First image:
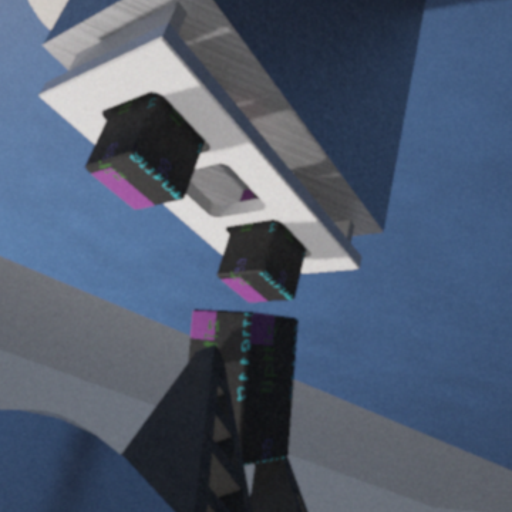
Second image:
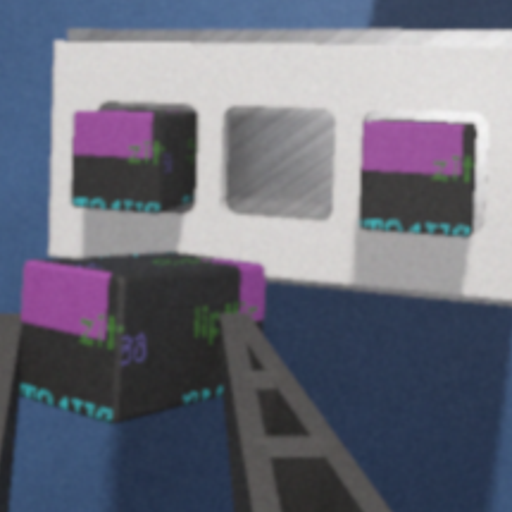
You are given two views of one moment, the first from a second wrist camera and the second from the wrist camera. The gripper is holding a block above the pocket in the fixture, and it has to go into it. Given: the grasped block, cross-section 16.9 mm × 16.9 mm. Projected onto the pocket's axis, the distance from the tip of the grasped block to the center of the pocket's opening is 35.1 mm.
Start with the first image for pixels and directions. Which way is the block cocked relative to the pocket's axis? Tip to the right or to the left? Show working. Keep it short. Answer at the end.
Tip at [246, 313]
20 mm back along its center line: [238, 406]
If it were straight, that would be at [221, 402]
The difference has a component of 20.1 px to the right
At about 4.81 px/mm, that's 20.1 / 4.81 = 4.2 mm
Its rear end leans asin(4.2 / 20) = 12° that way, so its tip points to the left
So: left
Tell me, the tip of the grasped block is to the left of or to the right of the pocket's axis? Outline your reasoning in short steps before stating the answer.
Tip at [246, 313], pocket at [218, 192]
Gap along the axis ≈ 35.1 mm
Pushed straight in, it lands at [282, 182]
Its miss has a component of 58.4 px to the right
Scale that way ≈ 3.97 px/mm
Offset = 58.4 / 3.97 = 14.7 mm
So: right
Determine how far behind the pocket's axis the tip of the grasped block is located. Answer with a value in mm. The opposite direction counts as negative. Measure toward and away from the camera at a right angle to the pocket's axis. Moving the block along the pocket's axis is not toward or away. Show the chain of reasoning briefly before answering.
Tip at [246, 313], pocket at [218, 192]
Gap along the axis ≈ 35.1 mm
Pushed straight in, it lands at [282, 182]
Its miss has a component of 29.0 px toward the viewer
Scale that way ≈ 2.22 px/mm
Offset = 29.0 / 2.22 = 13.1 mm
So: -13.1
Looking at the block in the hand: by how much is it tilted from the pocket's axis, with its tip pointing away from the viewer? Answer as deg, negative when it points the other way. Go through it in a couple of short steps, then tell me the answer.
If it were straight, the block would be seen about 69° from end-on
It's seen about 88° from end-on
Its rear end leans 88 - 69 = 19° away from the viewer, so its tip points toward the viewer
So: -19
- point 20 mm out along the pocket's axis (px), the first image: [196, 258]
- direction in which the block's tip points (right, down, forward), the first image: [0.08, -0.99, 0.09]
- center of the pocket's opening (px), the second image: [276, 163]
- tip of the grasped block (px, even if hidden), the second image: [214, 316]
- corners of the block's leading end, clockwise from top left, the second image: [174, 254], [264, 266], [259, 383], [168, 362]
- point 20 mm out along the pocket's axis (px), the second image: [251, 171]
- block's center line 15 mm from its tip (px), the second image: [147, 326]
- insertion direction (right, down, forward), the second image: [0.35, -0.03, 0.94]
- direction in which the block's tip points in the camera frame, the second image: [0.67, 0.06, 0.74]
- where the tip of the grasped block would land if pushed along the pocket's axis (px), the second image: [266, 274]
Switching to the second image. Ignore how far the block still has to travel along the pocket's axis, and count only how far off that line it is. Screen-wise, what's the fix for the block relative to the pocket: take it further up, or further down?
Take it further up on the screen.
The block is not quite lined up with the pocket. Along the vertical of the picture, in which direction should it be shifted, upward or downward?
Upward
